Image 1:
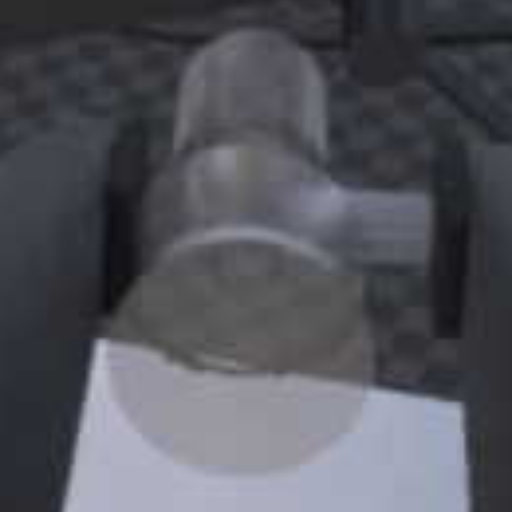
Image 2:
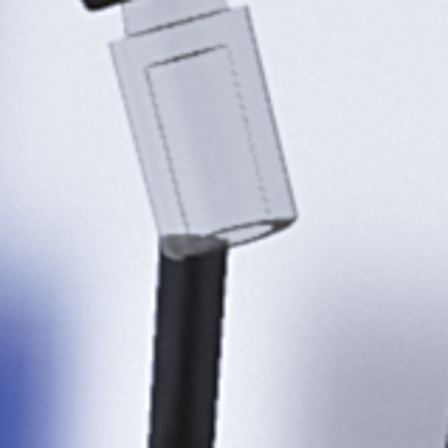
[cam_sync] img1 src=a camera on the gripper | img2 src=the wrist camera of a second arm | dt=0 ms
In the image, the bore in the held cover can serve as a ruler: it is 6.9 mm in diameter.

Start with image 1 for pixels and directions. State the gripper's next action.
Swing the held cover's tail end 18° away from the viewer, pivoting on its leading end. Move the held cover 10.4 mm to the right and 2.3 mm toward the viewer. Then slide it straight on.
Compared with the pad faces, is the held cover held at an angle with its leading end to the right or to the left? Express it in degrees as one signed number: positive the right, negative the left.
-1
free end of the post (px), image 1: (383, 58)
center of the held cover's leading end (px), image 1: (252, 96)
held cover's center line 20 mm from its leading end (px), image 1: (248, 198)
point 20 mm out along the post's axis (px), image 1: (390, 229)
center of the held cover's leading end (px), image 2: (231, 237)
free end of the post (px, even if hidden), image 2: (194, 239)
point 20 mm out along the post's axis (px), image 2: (208, 5)
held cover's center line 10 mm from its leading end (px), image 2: (201, 117)
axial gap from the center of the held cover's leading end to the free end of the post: 1.8 mm
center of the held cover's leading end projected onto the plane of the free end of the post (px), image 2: (229, 258)
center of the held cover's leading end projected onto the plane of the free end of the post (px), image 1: (252, 82)
